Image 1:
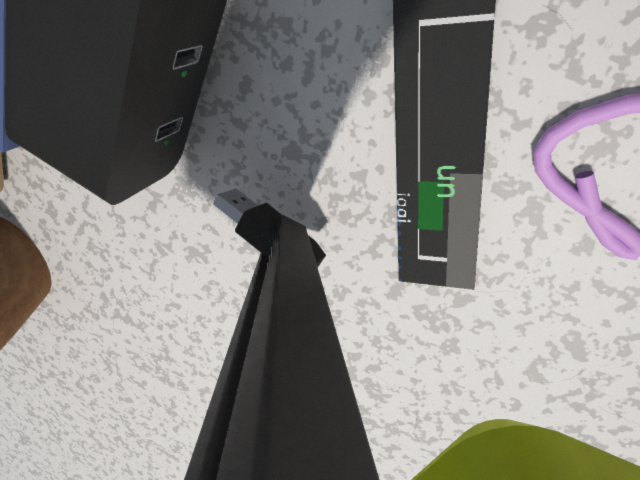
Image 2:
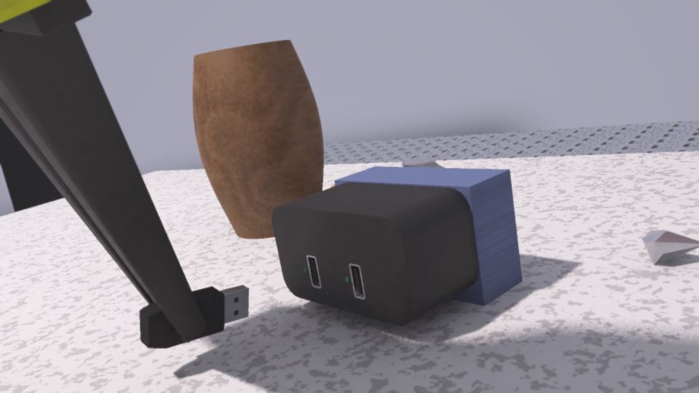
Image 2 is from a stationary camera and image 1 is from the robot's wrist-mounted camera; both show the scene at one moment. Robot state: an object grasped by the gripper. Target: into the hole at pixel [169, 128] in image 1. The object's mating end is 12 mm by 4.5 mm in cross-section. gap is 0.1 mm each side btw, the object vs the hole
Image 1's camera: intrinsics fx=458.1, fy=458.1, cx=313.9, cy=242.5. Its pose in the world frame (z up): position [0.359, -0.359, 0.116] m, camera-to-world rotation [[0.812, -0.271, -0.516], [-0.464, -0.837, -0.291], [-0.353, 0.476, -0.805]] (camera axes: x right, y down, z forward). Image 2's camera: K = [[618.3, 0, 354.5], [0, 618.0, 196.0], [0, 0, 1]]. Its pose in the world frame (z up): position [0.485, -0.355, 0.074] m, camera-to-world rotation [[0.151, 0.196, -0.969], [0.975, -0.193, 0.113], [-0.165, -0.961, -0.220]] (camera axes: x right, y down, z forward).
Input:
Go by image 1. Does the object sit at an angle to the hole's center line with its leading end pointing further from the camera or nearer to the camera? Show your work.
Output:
If it were straight, the object would be seen about 74° from end-on
It's seen about 68° from end-on
Its back end leans 74 - 68 = 6° nearer to the camera, so its leading end points further from the camera
So: Further
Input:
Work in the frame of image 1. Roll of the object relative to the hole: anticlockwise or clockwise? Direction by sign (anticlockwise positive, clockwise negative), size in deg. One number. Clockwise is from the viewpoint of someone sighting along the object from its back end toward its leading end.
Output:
-10
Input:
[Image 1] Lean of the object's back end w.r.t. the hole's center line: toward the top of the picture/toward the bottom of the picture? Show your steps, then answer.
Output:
Leading end at [224, 195]
20 mm back along its center line: [268, 230]
If it were straight, that would be at [272, 226]
The difference has a component of 5.4 px toward the bottom of the picture
At about 2.89 px/mm, that's 5.4 / 2.89 = 1.9 mm
Its back end leans asin(1.9 / 20) = 5° that way, so its leading end points toward the top of the picture
So: Down
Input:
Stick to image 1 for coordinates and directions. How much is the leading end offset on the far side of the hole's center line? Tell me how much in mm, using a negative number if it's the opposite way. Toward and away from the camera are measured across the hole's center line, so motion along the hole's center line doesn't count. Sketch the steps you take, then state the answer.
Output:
Image 1: leading end at [224, 195], hole at [169, 128]
Image 2: leading end at [246, 300], hole at [314, 271]
Let g be the gap along the axis, d the offset away from image 1's camera, and s the offset downward in image 1
s ≈ 9.1 mm
In image 1 it looks 26.7 mm out along the axis: 0.91 g + 0.42 d - 0.01 s = 26.7
In image 2 it looks -0.8 mm across the axis (down is positive): 0.52 d - 0.85 s = -0.8
Solving: g = 23.3 mm, d = 13.3 mm
So: 13.3
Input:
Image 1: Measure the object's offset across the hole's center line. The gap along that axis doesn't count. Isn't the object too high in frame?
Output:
No
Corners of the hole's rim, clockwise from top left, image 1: [159, 127], [182, 117], [178, 129], [155, 140]
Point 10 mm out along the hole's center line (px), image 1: [194, 145]
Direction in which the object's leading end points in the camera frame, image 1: [-0.78, -0.61, 0.16]
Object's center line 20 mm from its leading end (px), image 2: [199, 313]
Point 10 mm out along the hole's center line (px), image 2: [294, 280]
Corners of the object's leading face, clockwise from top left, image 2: [243, 284], [249, 288], [249, 316], [242, 312]
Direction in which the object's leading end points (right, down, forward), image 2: [0.74, -0.13, 0.66]
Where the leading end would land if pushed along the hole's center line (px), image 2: [293, 279]
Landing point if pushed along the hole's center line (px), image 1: [169, 160]
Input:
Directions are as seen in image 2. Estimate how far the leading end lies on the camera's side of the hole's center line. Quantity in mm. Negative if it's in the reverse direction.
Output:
-16.1
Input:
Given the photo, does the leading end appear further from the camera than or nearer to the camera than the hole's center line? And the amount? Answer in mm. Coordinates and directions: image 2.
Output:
16.1 mm further
